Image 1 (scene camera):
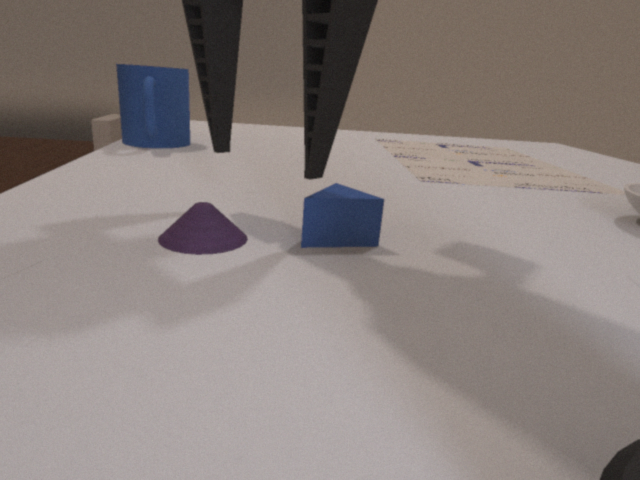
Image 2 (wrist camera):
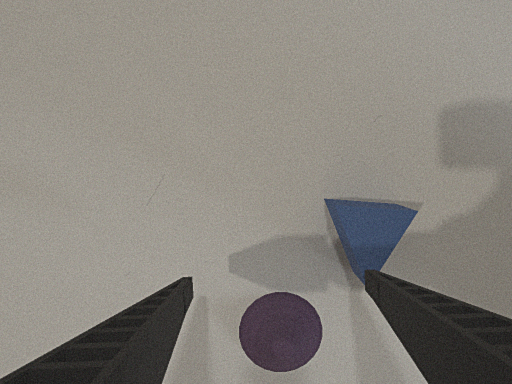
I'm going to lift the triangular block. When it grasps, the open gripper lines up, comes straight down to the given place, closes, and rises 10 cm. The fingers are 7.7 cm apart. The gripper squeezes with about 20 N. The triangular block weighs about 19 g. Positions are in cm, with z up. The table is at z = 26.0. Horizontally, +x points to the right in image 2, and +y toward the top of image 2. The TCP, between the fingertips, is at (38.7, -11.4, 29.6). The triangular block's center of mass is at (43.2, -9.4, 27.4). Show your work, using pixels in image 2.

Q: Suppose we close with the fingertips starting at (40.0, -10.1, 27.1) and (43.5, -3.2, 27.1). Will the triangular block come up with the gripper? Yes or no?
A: Open fingertips: (301, 241) and (374, 105)
Their height above the table: 1.1 cm
Way in: clear.
The fingers overlap it by 1.6 cm from their tips.
They meet a corner or a slope.
That's too steep for friction to hold.
Answer: No
